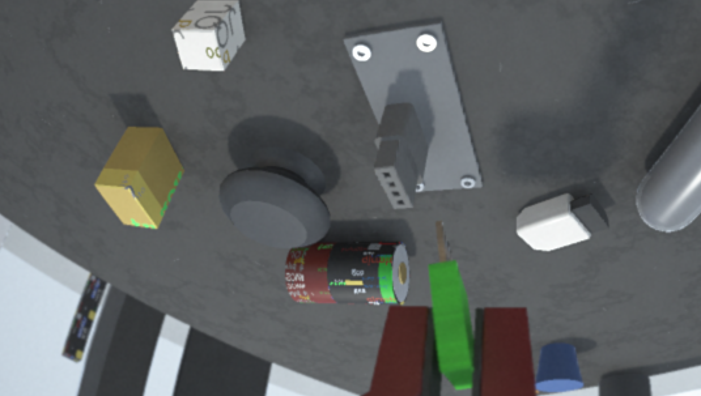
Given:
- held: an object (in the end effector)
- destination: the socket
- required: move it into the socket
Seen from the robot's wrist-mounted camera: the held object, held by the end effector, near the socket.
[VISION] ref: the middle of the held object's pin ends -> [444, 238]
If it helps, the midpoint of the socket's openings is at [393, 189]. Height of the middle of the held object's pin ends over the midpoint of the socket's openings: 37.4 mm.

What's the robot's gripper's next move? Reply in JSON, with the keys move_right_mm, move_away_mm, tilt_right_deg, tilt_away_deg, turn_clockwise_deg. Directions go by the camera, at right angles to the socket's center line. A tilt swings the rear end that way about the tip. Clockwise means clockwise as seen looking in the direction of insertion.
{"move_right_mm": -16.6, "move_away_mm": 33.6, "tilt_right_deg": -12, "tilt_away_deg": -2, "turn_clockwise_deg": -5}
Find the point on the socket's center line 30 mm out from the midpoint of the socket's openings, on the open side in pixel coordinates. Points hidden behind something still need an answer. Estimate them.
[378, 265]
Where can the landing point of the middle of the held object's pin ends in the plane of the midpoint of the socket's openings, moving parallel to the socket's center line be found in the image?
[457, 130]
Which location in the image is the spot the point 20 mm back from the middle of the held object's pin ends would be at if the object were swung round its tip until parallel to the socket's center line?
[436, 313]
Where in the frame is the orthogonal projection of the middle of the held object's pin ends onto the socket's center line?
[375, 287]
